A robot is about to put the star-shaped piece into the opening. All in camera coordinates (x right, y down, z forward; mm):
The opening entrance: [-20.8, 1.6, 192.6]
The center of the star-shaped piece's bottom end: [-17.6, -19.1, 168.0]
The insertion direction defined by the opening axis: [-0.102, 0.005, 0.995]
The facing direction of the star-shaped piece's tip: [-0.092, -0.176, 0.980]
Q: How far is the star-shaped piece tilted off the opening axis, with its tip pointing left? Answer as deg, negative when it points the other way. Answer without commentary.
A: 0

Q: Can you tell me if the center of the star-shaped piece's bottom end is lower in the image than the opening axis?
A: No

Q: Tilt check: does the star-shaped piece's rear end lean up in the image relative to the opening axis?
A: No

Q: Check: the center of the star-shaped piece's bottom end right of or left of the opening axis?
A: Right
